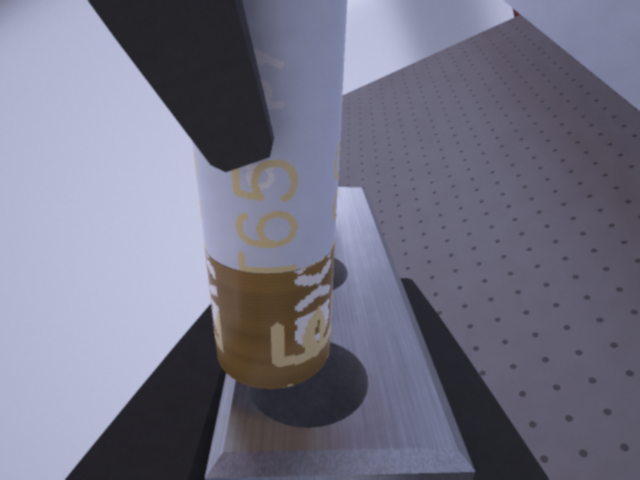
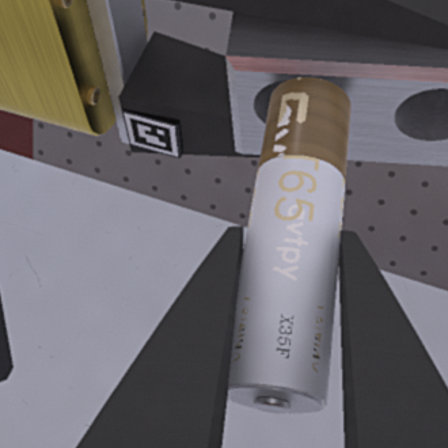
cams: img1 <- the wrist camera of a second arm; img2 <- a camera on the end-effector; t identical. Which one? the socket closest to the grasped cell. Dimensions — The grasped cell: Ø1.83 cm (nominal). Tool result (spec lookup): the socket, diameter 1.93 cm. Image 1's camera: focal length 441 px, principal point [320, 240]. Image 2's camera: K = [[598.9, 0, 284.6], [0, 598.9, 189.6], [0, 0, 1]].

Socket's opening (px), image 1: [308, 377]
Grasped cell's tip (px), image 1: [274, 346]
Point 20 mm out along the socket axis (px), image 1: [309, 270]
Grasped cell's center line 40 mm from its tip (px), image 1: [266, 96]
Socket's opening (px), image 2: [294, 107]
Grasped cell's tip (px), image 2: [310, 104]
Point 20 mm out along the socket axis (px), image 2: [288, 178]
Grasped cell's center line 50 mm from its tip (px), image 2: [283, 316]
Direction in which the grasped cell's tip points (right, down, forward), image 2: [0.12, -0.84, 0.52]
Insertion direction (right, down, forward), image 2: [0.07, -0.85, 0.53]
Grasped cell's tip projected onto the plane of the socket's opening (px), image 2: [311, 93]
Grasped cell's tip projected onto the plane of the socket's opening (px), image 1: [274, 361]
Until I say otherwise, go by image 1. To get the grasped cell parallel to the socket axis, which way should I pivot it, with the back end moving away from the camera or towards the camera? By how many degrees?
Away, 3 degrees
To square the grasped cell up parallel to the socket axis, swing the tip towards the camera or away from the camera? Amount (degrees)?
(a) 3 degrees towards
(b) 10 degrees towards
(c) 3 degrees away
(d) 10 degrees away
a
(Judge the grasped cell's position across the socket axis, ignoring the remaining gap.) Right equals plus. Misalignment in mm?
-5.5 mm
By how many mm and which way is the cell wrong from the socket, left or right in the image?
5.5 mm left
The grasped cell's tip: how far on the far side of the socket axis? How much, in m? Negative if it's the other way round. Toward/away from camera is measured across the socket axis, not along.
0.0039
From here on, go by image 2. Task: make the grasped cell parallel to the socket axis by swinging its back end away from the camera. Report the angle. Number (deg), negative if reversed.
0
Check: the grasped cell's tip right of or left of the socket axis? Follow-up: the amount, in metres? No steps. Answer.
Right, 0.0037 m
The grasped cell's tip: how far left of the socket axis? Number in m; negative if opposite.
-0.0037
